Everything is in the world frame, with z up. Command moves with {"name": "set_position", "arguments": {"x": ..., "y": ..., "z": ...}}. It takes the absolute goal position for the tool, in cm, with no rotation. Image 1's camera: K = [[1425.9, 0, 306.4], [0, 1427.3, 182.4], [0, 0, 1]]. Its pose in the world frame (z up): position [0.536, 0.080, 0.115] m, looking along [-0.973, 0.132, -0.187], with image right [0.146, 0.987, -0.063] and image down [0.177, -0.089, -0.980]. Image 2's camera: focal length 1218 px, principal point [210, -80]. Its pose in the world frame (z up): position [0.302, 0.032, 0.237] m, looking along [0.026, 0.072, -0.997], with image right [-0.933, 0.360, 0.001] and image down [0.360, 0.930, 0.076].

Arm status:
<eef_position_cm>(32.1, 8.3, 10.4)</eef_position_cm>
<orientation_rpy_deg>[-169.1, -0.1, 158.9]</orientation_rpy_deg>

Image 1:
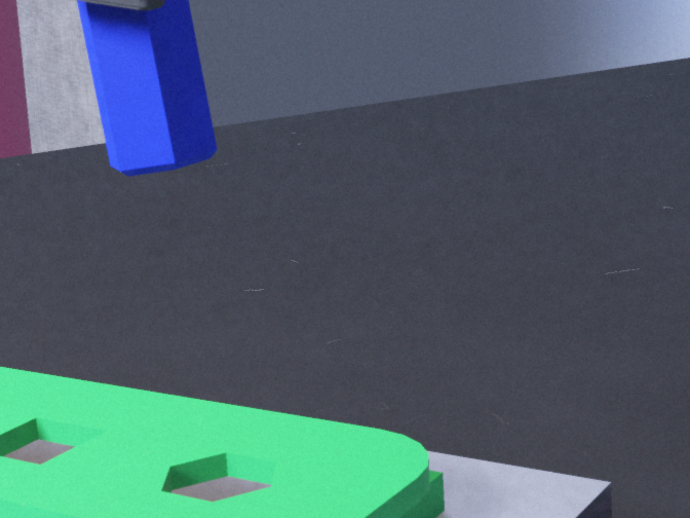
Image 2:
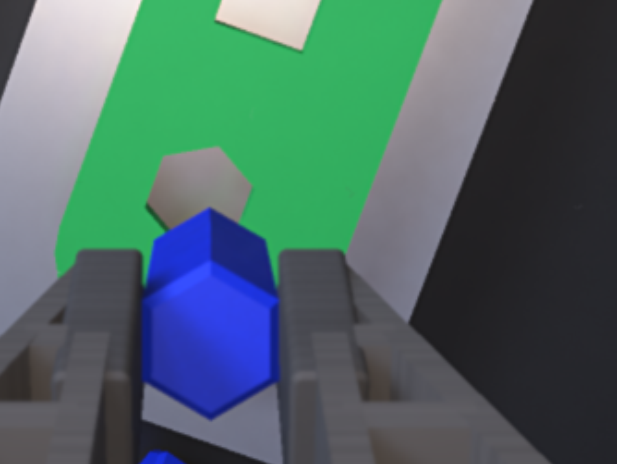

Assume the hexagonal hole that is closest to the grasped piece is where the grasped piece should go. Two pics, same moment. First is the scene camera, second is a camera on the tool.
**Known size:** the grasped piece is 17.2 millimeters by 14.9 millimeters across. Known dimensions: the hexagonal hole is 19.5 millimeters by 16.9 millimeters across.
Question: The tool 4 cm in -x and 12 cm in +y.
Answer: {"name": "set_position", "arguments": {"x": 28.1, "y": 20.3, "z": 10.4}}
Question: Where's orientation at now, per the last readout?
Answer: [-169.1, -0.1, 158.9]
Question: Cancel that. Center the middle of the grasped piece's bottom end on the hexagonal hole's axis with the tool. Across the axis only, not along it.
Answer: {"name": "set_position", "arguments": {"x": 32.5, "y": 8.7, "z": 10.4}}
